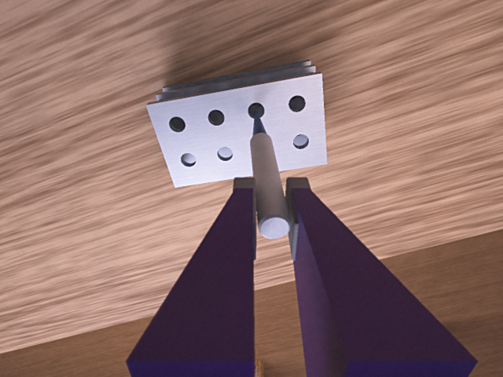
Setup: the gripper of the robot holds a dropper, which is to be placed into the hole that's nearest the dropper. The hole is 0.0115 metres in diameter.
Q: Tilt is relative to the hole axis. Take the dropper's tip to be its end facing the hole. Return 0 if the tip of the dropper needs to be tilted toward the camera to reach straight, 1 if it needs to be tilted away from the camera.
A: 1
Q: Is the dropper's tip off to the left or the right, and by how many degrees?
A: The left, 3°
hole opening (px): (256, 110)
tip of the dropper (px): (256, 112)
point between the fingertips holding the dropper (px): (270, 194)
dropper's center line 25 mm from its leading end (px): (258, 127)
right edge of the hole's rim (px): (264, 110)
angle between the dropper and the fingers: 4 degrees
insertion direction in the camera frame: [0.00, -0.52, 0.85]
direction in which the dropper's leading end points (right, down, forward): [-0.05, -0.57, 0.82]
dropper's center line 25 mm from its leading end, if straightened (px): (256, 125)
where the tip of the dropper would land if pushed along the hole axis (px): (256, 110)
